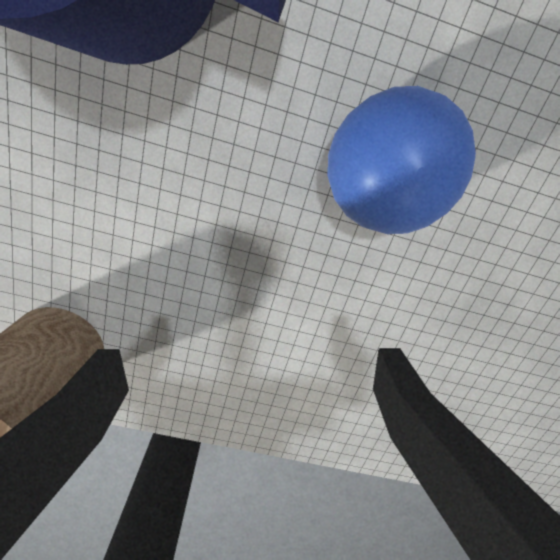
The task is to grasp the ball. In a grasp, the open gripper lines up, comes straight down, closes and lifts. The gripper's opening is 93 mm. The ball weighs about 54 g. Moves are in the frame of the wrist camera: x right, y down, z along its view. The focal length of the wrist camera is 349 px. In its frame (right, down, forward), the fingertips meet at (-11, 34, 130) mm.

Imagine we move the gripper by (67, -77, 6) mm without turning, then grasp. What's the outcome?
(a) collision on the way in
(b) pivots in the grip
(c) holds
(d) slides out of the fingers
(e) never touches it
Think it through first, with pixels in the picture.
Open fingertips: (304, 166) and (543, 166)
Their height above the table: 35 mm
Way in: clear.
The fingers overlap it by 21 mm from their tips.
Width at the pads: 53 mm
Once gripped, the pads press on it about 10° from head-on.
Weight: about 54 g
Center of mass: (396, 164), 1 mm horizontally from the middle of where it's gripped
The pads can hold that.
Answer: c

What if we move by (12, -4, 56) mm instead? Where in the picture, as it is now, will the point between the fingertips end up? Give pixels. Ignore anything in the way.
(281, 334)

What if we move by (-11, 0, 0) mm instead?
(219, 370)

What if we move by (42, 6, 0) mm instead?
(364, 385)

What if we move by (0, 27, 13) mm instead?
(253, 428)
